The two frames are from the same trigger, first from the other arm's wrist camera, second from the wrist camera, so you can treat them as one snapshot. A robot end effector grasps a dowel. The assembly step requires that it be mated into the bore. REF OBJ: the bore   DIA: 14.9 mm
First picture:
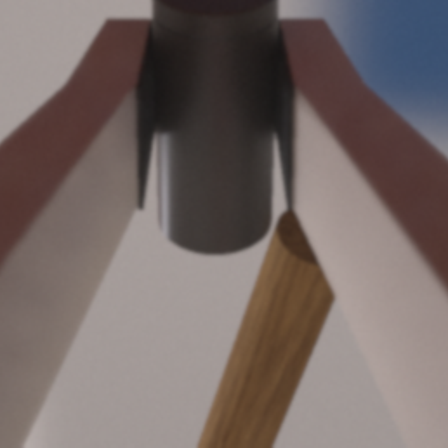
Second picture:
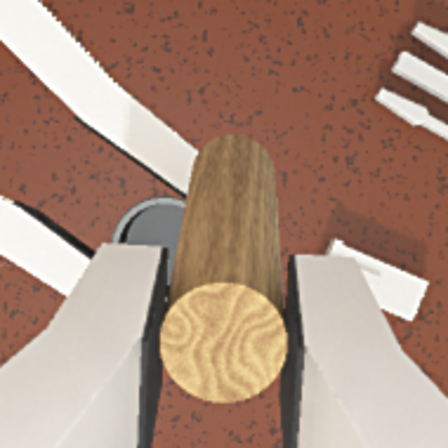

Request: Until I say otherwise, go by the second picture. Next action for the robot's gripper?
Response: Swing the dowel's rear end 3° to the right and 14° toward the top of the picture, pivoting on its leading end. Move the dowel 10.7 mm to the left and 11.8 mm toward the bottom of the picture. Then guide it straight in.
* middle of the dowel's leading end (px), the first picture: [316, 235]
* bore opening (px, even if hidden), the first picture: [215, 219]
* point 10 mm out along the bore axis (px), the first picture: [215, 270]
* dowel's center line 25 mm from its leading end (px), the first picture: [275, 339]
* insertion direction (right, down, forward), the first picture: [0.00, -0.89, -0.45]
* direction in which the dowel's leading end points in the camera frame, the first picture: [0.22, -0.82, -0.53]
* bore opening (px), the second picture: [164, 250]
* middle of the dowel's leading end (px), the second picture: [232, 175]
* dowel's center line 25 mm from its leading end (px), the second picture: [230, 215]
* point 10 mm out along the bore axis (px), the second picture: [163, 252]
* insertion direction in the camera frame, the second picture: [-0.02, -0.04, 1.00]
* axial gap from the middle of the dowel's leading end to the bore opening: 4.5 mm
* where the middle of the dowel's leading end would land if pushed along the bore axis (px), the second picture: [231, 176]
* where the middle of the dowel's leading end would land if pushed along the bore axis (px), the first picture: [317, 212]
